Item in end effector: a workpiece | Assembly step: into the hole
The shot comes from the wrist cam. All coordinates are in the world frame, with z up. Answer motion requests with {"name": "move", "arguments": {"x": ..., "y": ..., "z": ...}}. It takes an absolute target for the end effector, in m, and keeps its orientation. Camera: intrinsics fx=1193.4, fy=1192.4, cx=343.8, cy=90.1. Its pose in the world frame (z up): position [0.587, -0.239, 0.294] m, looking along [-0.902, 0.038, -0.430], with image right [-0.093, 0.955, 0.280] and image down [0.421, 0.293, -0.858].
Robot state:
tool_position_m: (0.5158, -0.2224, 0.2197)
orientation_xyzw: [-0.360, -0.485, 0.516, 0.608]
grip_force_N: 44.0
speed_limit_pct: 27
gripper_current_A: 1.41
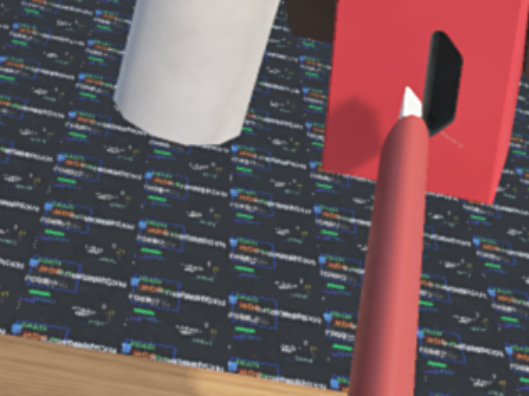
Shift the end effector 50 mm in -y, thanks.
{"name": "move", "arguments": {"x": 0.5158, "y": -0.2724, "z": 0.2197}}
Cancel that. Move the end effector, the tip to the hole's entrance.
{"name": "move", "arguments": {"x": 0.5128, "y": -0.2196, "z": 0.2242}}
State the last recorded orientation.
[-0.360, -0.485, 0.516, 0.608]
